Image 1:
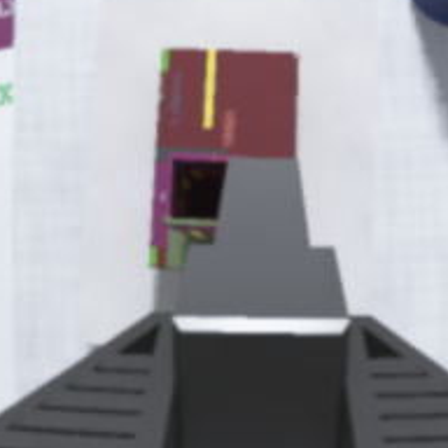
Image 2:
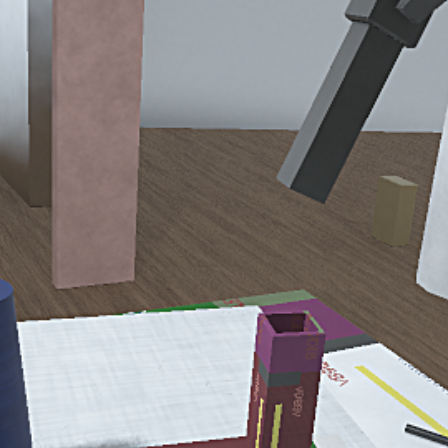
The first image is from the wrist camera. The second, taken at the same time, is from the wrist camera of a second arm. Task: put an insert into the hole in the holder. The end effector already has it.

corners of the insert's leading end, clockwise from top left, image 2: [276, 178], [310, 193], [324, 204], [289, 188]
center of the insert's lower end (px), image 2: [300, 191]
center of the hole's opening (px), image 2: [291, 322]
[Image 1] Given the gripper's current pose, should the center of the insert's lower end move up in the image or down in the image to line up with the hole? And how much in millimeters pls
4.3 mm up
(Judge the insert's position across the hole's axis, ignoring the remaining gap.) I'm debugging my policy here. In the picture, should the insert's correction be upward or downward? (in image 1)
Upward
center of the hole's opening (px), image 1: [201, 190]
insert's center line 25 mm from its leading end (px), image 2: [333, 123]
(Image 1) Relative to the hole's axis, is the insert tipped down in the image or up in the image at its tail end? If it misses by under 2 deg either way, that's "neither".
down
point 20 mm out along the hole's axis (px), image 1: [192, 181]
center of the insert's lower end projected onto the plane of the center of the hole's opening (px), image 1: [266, 207]
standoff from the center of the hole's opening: 40.8 mm
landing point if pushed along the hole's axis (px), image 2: [287, 302]
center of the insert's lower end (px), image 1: [263, 191]
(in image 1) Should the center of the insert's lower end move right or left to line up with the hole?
left
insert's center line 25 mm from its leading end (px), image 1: [262, 232]
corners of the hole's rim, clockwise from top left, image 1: [172, 158], [232, 161], [229, 221], [169, 218]
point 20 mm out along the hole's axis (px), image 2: [298, 266]
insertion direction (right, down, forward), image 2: [-0.14, 0.93, 0.33]
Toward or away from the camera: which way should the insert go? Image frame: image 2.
Toward the camera
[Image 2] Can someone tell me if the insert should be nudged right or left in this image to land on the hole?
It should be nudged right.
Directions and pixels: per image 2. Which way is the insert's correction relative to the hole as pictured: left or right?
Right
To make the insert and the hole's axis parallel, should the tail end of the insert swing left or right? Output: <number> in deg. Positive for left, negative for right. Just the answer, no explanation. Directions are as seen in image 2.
20
